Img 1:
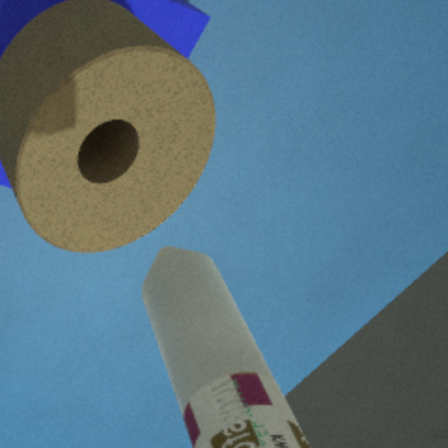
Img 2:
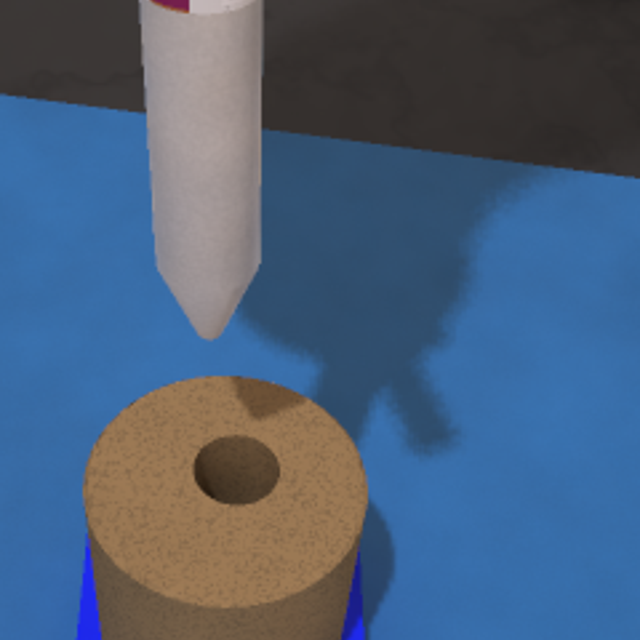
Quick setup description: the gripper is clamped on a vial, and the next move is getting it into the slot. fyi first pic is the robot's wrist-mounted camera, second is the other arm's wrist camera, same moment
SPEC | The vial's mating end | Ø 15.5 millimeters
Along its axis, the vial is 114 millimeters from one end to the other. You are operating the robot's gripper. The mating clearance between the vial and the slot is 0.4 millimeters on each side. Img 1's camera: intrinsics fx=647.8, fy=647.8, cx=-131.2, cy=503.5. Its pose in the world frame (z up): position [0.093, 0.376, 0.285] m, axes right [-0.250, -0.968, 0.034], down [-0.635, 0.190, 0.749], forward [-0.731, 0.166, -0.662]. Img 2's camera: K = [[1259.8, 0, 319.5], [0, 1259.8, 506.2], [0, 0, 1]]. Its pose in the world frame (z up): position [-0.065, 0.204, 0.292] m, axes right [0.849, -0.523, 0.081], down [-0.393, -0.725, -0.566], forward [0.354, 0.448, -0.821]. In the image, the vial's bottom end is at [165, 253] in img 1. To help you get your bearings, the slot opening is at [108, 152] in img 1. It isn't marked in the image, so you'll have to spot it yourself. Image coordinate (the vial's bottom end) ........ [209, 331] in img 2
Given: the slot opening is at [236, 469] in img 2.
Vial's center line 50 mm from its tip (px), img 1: [221, 386]
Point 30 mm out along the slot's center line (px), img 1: [142, 201]
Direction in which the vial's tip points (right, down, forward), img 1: [0.10, -0.74, 0.66]
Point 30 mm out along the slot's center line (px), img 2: [241, 365]
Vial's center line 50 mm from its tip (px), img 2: [201, 31]
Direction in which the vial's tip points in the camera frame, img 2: [-0.05, 0.67, 0.74]
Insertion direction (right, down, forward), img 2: [-0.08, 0.57, 0.82]
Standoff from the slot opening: 43.5 mm
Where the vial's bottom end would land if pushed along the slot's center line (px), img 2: [207, 490]
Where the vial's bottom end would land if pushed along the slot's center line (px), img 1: [113, 177]
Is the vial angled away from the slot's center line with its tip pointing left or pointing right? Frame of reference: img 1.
Right
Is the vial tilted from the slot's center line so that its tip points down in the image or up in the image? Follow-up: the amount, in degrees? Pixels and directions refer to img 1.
0°
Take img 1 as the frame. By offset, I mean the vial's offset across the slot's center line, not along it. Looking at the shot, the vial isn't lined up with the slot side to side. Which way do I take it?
Left
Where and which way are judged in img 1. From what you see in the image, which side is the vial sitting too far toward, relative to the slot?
The right
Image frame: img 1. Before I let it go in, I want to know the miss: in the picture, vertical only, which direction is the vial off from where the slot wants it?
Down
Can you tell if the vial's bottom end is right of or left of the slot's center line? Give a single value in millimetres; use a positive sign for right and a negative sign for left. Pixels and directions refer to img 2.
-5.3
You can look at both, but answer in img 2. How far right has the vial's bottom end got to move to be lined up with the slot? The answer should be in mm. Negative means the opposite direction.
+5.3
